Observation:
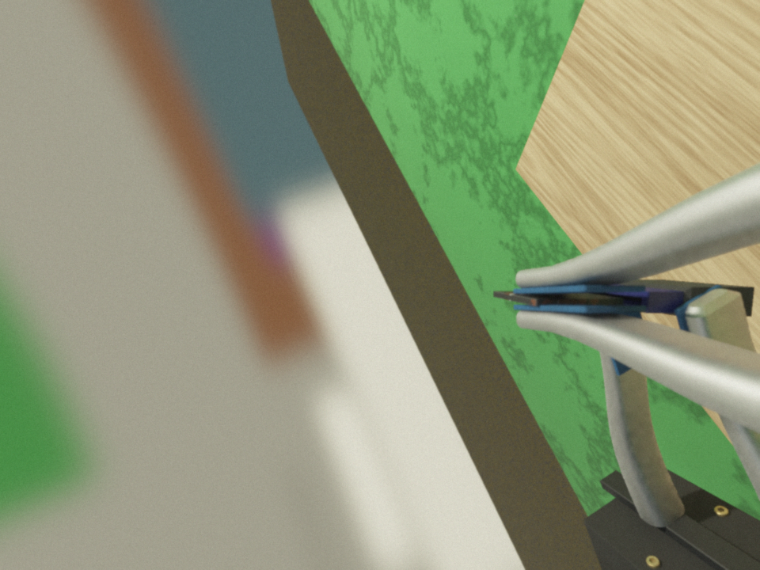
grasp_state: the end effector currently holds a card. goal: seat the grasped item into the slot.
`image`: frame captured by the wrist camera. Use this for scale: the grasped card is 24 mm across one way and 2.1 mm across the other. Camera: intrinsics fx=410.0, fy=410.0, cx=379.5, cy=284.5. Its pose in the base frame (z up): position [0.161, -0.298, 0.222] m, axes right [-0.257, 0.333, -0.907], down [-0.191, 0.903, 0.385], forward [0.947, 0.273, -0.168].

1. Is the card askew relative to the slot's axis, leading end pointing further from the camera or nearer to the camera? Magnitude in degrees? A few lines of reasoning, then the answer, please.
If it were straight, the card would be seen about 47° from end-on
It's seen about 47° from end-on
Its back end leans 47 - 47 = 0°
Final answer: 0°
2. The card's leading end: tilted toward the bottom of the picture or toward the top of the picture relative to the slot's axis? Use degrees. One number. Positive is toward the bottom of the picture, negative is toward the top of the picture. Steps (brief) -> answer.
Leading end at (594, 297)
30 mm back along its center line: (517, 298)
If it were straight, that would be at (517, 298)
The difference has a component of 0.2 px toward the top of the picture
At about 3.1 px/mm, that's 0.2 / 3.1 = 0.1 mm
Its back end leans asin(0.1 / 30) = 0° that way
Final answer: 0
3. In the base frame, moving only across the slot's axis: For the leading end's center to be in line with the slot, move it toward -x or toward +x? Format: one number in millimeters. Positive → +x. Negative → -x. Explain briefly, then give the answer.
Move toward the bottom of the picture ≈ 0.0 mm, along [-0.23, 0.90, 0.38]
Move further from the camera ≈ -3.9 mm, along [0.97, 0.21, 0.09]
x: 0.0 × -0.23 + -3.9 × 0.97 = -3.8 mm
Final answer: -3.8
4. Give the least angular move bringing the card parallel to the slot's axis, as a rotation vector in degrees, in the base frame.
[0, 0, 0]
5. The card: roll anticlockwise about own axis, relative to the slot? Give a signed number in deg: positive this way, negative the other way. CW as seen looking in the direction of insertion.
0
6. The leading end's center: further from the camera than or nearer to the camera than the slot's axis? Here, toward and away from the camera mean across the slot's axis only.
Further
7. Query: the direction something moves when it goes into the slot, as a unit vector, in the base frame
[0.00, 0.39, -0.92]
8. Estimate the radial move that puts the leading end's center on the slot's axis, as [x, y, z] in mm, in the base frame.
[-3.8, -0.8, -0.3]
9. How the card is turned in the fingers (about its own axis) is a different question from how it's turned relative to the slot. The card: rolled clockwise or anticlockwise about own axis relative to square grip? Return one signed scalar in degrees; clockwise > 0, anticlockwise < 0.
7
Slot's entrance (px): (609, 297)
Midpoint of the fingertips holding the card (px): (537, 299)
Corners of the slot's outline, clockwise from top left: (582, 289), (642, 297), (641, 306), (582, 296)
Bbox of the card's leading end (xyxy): [569, 290, 624, 305]
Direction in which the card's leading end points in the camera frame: [0.97, 0.00, 0.26]
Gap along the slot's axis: 2.4 mm
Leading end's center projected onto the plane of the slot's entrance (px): (600, 297)
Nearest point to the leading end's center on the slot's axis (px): (603, 297)
